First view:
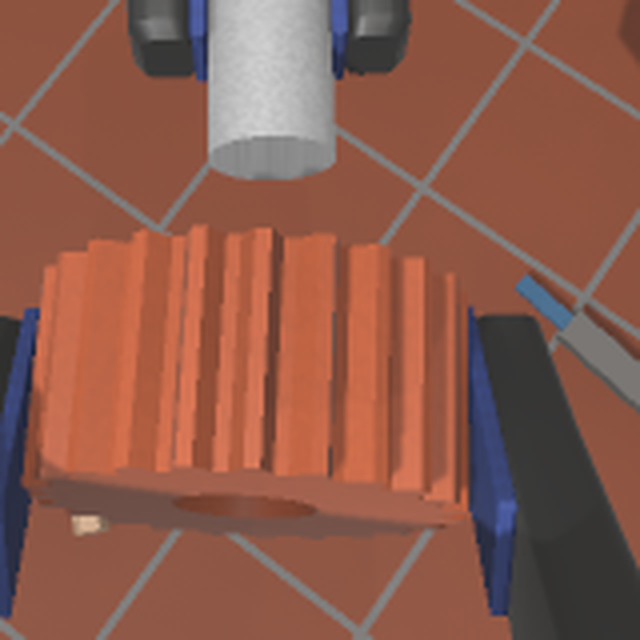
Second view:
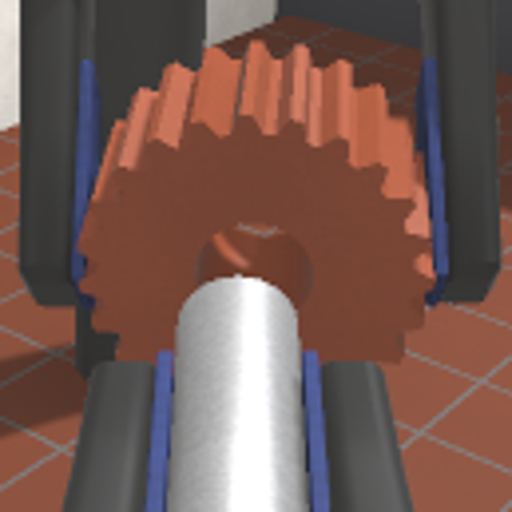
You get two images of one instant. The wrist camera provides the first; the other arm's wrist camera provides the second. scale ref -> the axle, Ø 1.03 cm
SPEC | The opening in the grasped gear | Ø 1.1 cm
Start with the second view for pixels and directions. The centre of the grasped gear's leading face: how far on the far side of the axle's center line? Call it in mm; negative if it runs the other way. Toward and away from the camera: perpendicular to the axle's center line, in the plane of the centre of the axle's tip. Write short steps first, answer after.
The second view: leading end at [254, 275], axle at [237, 327]
The first view: leading end at [255, 292], axle at [271, 158]
Let g be the gap along the axis, d the offset away from the second view's camera, and s the offset to the right in the second view
s ≈ 1.5 mm
In the second view it looks 4.8 mm out along the axis: 0.56 g - 0.83 d + 0.01 s = 4.8
In the first view it looks 10.4 mm out along the axis: 0.94 g + 0.35 d - 0.01 s = 10.4
Solving: g = 10.6 mm, d = 1.4 mm
Answer: 1.4
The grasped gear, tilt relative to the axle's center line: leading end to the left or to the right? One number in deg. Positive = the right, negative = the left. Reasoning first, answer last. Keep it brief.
Leading end at [254, 275]
10 mm back along its center line: [260, 220]
If it were straight, that would be at [253, 220]
The difference has a component of 6.7 px to the right
At about 10.22 px/mm, that's 6.7 / 10.22 = 0.7 mm
Its rear end leans asin(0.7 / 10) = 4° that way, so its leading end points to the left
Answer: -4
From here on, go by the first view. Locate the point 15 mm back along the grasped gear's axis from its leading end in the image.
[244, 490]
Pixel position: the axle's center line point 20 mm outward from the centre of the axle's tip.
[277, 410]
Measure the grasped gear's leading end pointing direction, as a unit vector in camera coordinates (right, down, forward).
[0.05, -0.90, 0.43]
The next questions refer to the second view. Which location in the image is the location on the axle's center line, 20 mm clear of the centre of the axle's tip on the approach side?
[237, 211]
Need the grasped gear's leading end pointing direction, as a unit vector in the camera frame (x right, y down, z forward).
[-0.07, 0.44, -0.90]
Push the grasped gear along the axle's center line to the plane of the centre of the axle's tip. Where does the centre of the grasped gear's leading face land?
[255, 341]
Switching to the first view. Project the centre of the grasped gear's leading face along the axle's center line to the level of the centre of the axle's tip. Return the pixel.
[253, 165]
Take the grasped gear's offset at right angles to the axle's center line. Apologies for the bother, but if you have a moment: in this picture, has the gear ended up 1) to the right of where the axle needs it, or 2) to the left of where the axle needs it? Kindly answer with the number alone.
2
